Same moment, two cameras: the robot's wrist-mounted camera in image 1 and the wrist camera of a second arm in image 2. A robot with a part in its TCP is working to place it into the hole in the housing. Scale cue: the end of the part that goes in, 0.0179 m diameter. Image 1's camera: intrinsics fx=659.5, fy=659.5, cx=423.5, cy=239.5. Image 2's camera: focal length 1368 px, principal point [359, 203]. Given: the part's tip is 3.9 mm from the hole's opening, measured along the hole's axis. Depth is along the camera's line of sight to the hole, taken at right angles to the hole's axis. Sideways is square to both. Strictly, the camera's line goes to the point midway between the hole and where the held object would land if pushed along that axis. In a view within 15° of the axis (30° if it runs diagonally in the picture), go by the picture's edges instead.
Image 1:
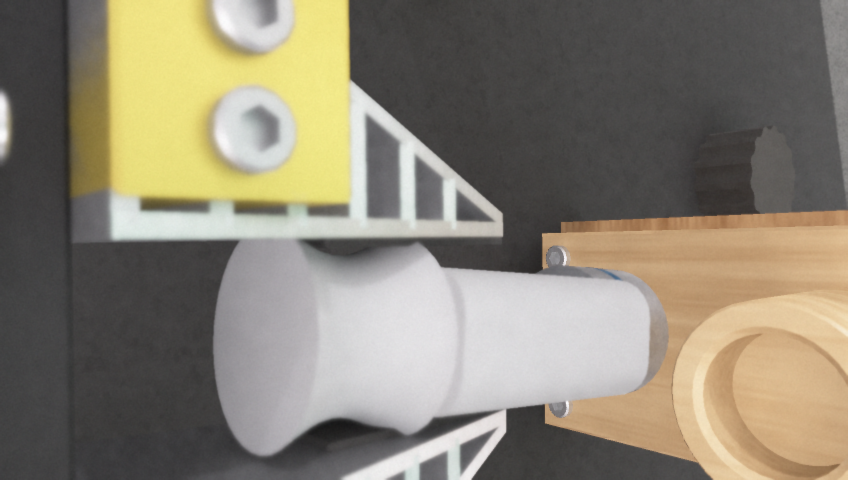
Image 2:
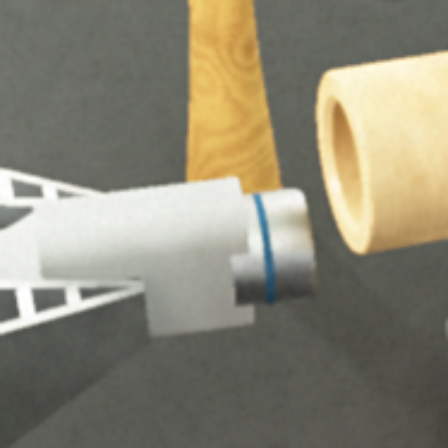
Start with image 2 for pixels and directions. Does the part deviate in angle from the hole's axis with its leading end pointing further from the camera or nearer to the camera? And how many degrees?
Nearer, 4°

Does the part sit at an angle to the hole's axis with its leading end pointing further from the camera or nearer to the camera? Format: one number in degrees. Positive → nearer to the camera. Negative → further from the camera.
+4

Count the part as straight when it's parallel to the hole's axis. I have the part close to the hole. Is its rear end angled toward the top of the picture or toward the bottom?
Top

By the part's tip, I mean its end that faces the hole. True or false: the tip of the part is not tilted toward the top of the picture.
True

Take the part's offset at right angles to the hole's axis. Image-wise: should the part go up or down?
Up

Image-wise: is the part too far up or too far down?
Too far down

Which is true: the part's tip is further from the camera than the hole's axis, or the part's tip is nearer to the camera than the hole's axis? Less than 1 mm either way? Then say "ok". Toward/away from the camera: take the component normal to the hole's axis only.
Further

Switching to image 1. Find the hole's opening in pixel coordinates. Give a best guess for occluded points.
[769, 408]

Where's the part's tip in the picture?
[614, 331]

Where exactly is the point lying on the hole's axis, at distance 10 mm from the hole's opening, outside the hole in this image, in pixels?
[733, 423]

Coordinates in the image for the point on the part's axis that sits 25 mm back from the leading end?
[495, 332]

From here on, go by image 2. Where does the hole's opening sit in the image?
[342, 163]

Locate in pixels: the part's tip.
[305, 243]

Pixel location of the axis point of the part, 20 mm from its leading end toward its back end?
[180, 260]

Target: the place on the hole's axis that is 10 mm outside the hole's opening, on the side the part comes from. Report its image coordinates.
[276, 175]

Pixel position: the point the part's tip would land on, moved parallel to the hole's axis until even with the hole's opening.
[328, 238]

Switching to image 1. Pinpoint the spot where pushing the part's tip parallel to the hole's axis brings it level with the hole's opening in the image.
[630, 328]
